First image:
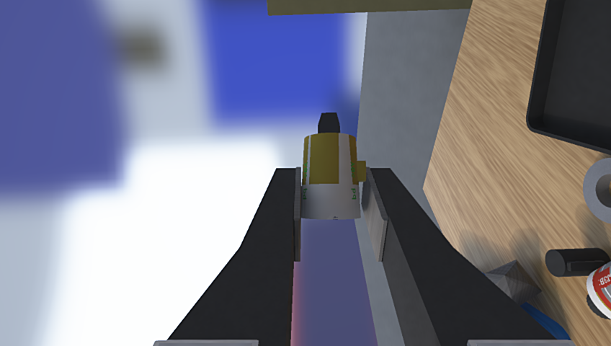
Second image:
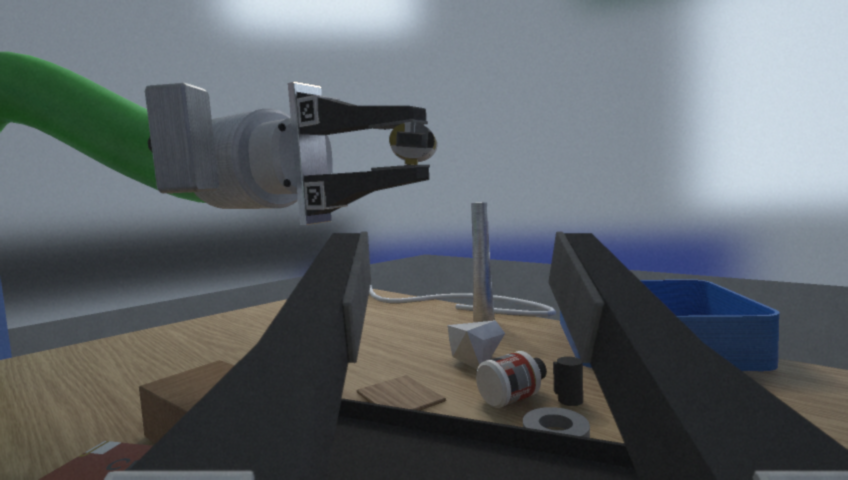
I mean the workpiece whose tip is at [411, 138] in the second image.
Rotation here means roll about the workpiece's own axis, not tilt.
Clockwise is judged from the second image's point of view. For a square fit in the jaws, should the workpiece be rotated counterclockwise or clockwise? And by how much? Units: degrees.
Counterclockwise, 7°
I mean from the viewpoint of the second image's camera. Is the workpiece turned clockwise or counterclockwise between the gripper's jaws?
Clockwise
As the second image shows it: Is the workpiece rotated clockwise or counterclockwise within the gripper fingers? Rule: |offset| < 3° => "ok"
Clockwise
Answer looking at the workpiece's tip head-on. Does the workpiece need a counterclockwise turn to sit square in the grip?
Yes
